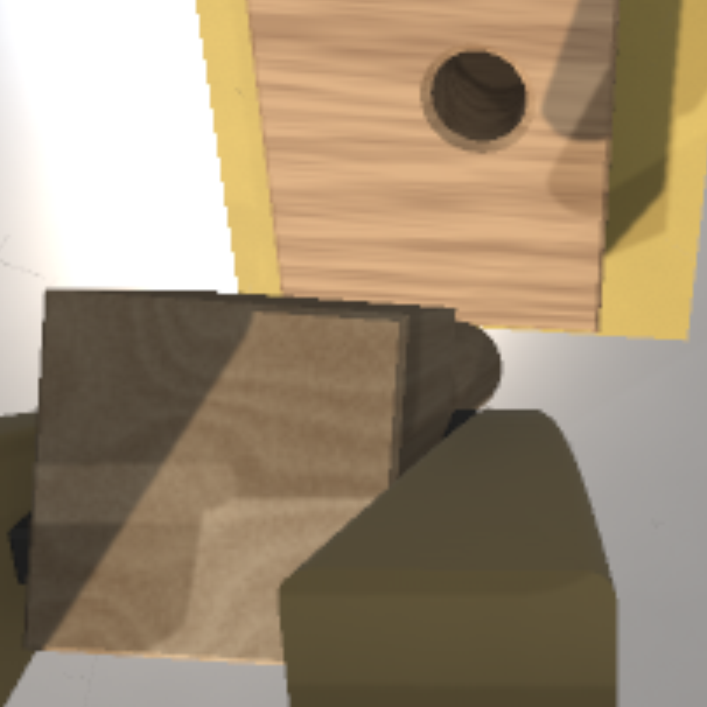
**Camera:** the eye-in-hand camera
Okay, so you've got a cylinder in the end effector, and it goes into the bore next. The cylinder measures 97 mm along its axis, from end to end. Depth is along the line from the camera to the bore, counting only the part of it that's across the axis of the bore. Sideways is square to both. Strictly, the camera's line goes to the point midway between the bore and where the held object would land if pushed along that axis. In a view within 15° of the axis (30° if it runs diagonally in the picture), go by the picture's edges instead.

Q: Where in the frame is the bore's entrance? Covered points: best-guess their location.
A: (477, 100)
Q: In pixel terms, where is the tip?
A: (456, 367)
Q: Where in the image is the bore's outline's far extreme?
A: (465, 142)
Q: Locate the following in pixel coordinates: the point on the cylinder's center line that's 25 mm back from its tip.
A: (425, 381)
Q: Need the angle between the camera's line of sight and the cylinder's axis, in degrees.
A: 10.4°
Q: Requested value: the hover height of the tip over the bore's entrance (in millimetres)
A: 41 mm
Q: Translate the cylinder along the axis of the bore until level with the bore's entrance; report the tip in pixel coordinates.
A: (489, 243)
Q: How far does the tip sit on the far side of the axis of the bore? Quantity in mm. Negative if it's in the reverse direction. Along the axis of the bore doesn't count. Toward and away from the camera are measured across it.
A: 27
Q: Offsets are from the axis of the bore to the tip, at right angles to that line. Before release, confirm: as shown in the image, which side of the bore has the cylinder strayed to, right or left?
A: Right
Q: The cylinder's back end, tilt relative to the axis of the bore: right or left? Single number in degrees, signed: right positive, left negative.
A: -9.3
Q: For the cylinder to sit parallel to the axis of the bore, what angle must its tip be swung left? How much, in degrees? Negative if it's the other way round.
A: 9.3
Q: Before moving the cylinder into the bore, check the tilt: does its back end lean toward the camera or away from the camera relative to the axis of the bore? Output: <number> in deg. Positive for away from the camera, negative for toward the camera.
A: -28.9
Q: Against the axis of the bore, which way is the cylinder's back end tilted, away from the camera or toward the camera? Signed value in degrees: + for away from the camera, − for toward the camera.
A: -28.9
